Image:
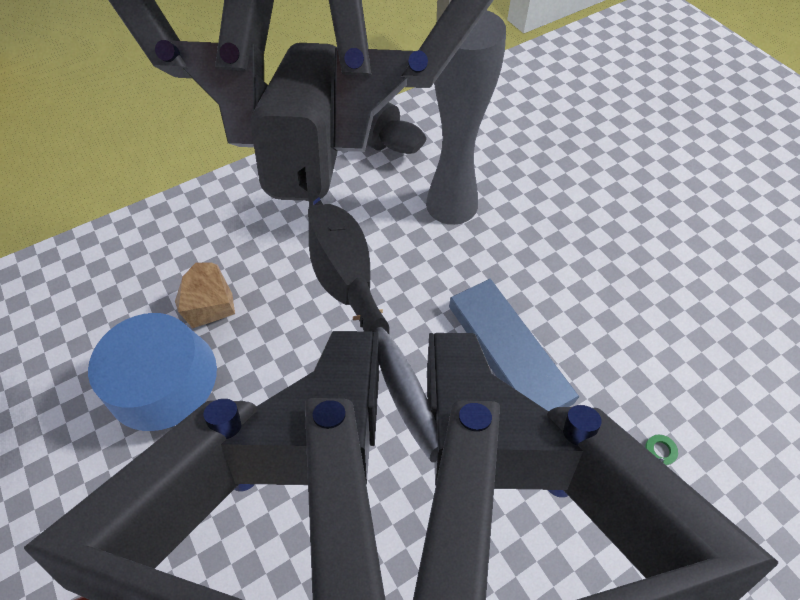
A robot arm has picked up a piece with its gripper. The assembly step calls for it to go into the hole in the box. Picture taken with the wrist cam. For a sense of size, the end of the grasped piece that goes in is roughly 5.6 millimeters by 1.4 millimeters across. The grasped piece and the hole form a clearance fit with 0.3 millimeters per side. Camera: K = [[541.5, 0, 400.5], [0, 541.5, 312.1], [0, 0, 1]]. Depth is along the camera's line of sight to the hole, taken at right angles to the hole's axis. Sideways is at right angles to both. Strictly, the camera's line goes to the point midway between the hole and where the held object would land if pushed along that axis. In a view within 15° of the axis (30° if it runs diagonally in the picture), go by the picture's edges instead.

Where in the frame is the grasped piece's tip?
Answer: (310, 195)
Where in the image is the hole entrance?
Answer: (302, 179)
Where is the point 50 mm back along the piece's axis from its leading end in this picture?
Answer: (374, 325)
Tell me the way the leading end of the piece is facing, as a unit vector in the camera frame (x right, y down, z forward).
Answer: [-0.35, -0.62, 0.70]
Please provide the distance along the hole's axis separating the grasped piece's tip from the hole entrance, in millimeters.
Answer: 1.8 mm
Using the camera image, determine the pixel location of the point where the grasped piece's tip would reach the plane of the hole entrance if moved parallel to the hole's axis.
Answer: (311, 192)
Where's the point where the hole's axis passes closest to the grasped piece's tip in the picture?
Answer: (301, 182)
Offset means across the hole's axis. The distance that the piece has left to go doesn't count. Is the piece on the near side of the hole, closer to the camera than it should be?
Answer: No
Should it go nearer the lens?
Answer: Yes
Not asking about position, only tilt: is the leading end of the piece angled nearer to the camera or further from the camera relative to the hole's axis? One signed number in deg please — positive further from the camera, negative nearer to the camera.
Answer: 8
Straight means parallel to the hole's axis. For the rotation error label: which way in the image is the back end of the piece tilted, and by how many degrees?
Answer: Right, 20°
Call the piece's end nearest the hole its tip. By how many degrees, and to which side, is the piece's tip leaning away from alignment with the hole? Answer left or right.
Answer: 20 degrees, left
